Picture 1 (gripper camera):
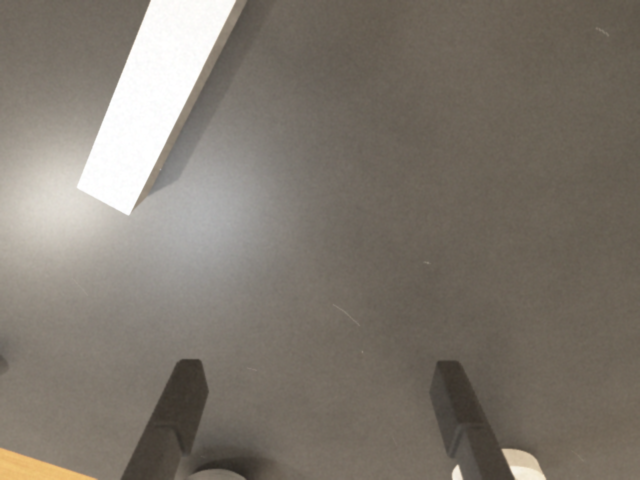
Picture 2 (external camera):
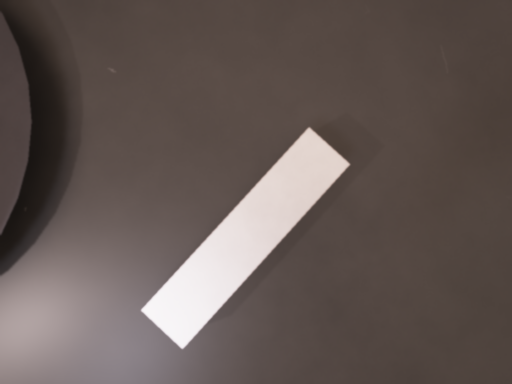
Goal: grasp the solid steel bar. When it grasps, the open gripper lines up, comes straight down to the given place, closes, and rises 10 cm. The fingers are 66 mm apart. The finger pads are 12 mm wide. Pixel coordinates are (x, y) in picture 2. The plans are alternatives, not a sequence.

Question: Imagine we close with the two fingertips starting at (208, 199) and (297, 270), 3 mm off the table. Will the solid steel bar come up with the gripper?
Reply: Yes

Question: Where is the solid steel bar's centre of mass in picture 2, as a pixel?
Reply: (247, 234)

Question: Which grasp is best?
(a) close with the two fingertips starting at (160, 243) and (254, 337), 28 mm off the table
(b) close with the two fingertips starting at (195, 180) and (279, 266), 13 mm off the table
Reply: (b)

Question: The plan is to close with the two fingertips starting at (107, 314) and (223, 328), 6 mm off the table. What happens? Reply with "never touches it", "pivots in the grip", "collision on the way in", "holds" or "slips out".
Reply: slips out

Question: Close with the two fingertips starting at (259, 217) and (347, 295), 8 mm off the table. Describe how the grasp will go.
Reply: A finger hits the solid steel bar on the way in.

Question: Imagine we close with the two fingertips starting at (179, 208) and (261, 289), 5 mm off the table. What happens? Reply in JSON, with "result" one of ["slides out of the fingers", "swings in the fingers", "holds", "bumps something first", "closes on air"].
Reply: {"result": "holds"}

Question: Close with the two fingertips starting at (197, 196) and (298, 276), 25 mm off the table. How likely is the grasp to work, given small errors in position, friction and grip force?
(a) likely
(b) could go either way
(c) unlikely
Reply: b

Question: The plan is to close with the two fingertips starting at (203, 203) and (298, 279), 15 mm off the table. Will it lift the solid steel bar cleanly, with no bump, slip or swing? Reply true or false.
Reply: true

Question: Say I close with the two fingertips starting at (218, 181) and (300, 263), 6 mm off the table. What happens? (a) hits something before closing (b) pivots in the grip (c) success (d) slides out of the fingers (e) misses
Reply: c

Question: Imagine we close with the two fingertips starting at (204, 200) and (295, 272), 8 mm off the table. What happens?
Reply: It's held firmly, and lifts cleanly.
